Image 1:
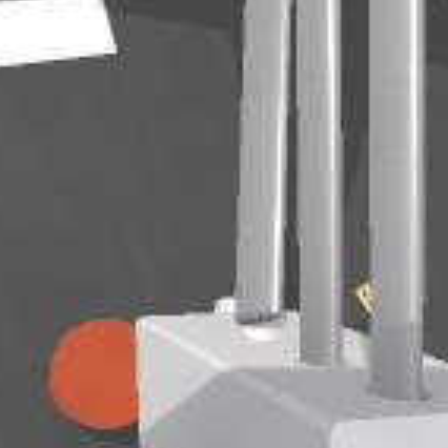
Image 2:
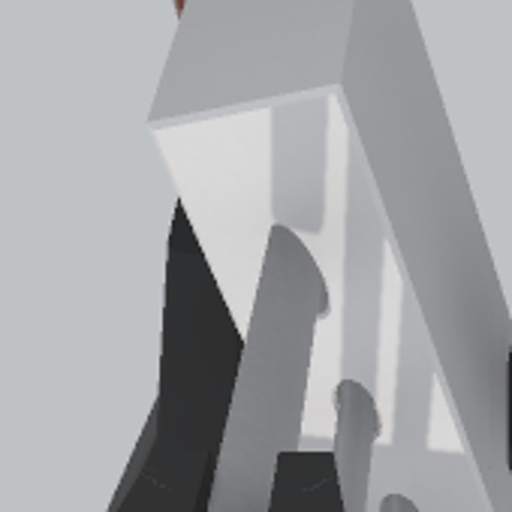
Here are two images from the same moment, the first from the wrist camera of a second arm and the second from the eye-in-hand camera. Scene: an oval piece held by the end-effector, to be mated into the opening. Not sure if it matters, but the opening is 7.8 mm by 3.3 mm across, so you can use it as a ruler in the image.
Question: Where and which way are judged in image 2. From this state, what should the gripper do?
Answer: Swing the oval piece's back end 17° to the far side, pivoting on its tip. Roll it 16° clockwise, as seen from its back end. Move the oval piece 1 mm right and 4 mm to the far side. Then guide it straight in.
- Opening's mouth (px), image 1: (264, 335)
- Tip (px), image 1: (258, 320)
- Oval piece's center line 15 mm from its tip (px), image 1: (262, 163)
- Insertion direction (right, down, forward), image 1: [0.00, 0.99, 0.16]
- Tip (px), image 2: (296, 256)
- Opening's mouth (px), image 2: (305, 284)
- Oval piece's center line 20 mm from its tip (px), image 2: (277, 358)
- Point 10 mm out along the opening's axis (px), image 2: (292, 363)
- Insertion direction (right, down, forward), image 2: [0.05, -0.59, 0.81]
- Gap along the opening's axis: 1 mm
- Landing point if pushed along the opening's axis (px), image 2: (297, 249)
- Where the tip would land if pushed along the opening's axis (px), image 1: (258, 329)
